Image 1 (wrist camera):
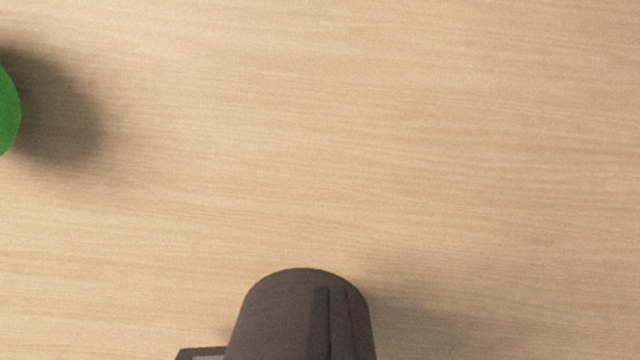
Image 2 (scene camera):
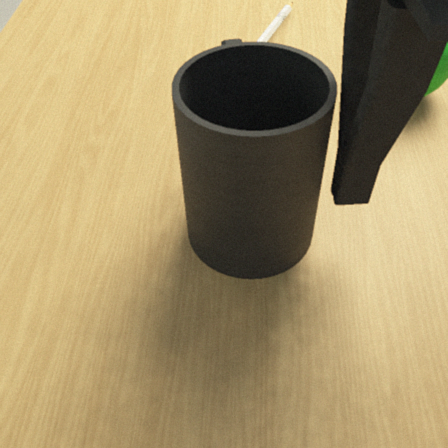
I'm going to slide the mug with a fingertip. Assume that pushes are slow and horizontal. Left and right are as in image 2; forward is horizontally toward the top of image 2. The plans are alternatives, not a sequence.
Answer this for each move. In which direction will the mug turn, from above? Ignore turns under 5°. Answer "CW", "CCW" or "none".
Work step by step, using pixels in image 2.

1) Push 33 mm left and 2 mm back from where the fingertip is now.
Center of mass: (249, 167)
Path: (349, 195) to (289, 199)
Looking along the push, its line passes 21 mm left of the center of mass.
Pushing on the left turns it clockwise.
Answer: CW

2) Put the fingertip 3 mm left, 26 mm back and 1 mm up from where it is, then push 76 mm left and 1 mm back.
Center of mass: (249, 167)
Path: (351, 231) to (201, 235)
Looking along the push, its line passes 44 mm left of the center of mass.
Pushing on the left turns it clockwise.
Answer: CW
